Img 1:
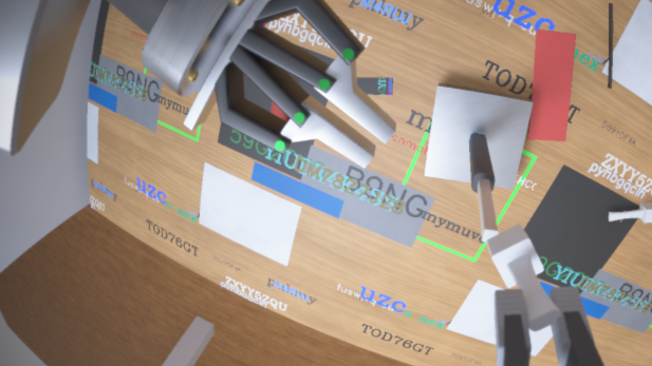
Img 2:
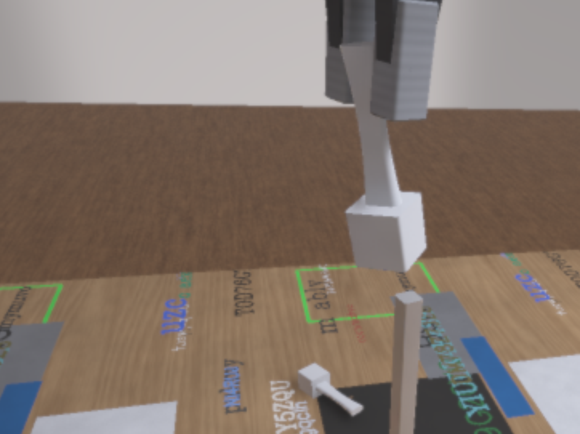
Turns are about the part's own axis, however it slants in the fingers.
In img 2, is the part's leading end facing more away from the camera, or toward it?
Away

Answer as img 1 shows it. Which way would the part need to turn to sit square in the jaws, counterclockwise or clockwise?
Clockwise

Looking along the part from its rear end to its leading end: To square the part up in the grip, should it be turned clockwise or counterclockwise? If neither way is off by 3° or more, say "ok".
Clockwise

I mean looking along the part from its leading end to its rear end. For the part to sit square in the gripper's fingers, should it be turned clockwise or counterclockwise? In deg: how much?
25° counterclockwise
